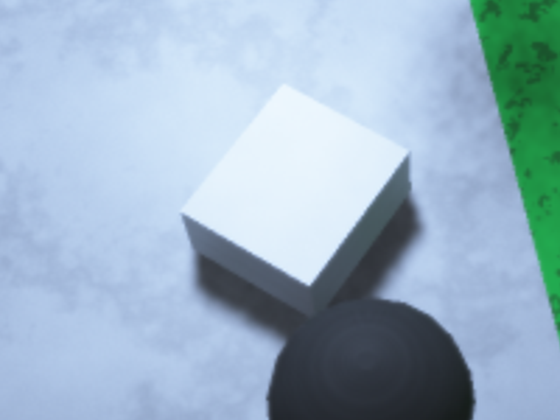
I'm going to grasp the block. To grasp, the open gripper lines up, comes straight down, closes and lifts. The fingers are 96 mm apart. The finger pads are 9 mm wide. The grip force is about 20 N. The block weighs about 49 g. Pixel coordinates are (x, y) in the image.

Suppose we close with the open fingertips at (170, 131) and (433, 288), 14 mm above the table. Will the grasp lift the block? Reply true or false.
true
